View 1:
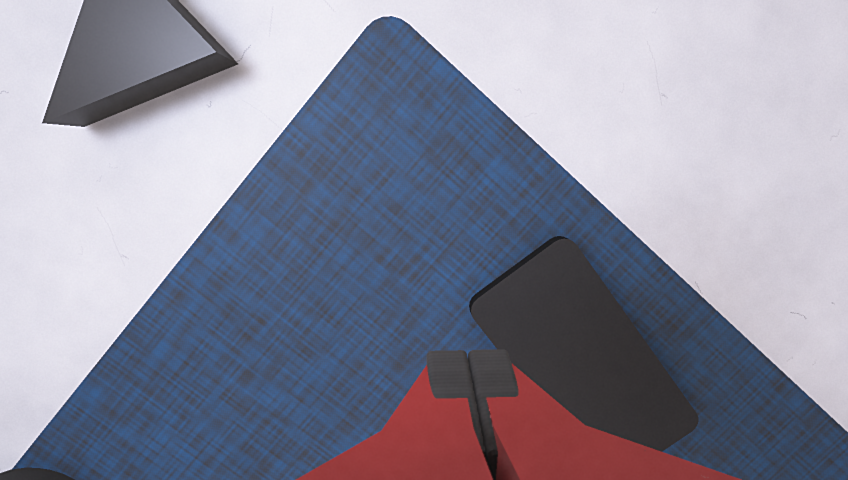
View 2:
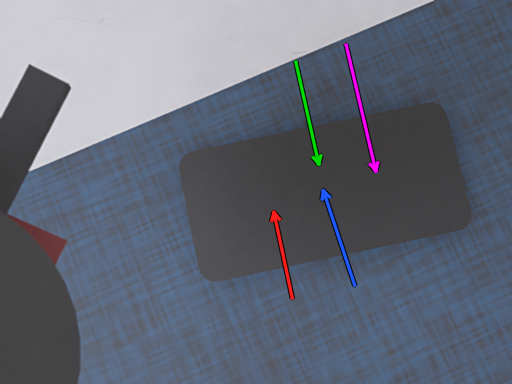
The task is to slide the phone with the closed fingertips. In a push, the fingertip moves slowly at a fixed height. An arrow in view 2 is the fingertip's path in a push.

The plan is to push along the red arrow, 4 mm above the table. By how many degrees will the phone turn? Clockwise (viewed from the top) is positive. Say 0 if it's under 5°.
23
